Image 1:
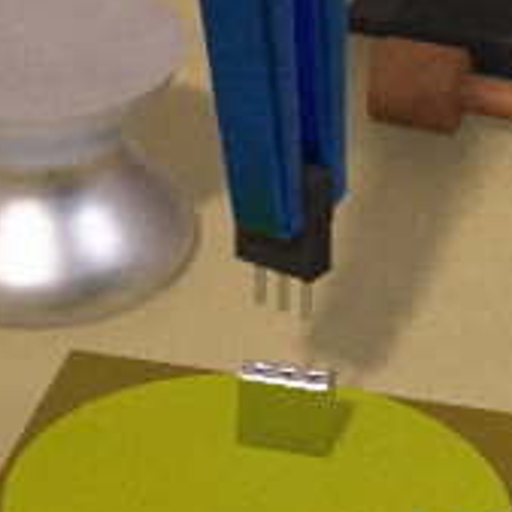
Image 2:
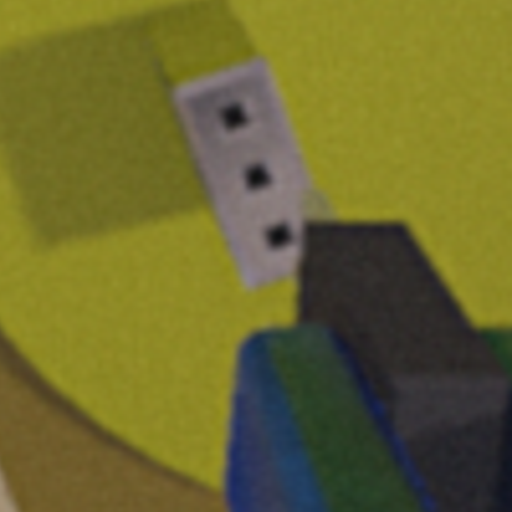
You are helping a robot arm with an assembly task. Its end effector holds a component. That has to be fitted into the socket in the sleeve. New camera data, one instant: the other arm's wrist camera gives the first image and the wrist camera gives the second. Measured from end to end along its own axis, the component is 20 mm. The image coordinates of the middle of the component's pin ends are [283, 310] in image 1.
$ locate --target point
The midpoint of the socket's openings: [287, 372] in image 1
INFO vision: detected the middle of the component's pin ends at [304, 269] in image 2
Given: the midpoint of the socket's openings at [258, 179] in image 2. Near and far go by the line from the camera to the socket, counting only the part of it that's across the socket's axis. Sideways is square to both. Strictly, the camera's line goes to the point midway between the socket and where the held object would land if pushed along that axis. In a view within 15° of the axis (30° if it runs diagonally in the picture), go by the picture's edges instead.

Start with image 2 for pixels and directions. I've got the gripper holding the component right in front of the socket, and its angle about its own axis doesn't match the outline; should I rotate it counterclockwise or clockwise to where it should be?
Rotate it 22° counterclockwise.
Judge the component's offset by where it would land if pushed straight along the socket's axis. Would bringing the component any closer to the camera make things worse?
No
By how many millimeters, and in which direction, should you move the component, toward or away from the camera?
0.7 mm toward the camera
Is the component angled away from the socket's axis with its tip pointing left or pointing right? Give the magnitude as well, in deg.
0°
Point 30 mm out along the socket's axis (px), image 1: [291, 156]
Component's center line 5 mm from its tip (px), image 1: [283, 275]
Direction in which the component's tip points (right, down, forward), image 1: [0.04, 0.93, 0.36]
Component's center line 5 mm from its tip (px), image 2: [332, 321]
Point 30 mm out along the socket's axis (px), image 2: [435, 510]
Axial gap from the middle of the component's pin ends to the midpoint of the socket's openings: 8.7 mm
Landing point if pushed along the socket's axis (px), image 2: [262, 190]
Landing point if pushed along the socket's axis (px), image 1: [281, 371]
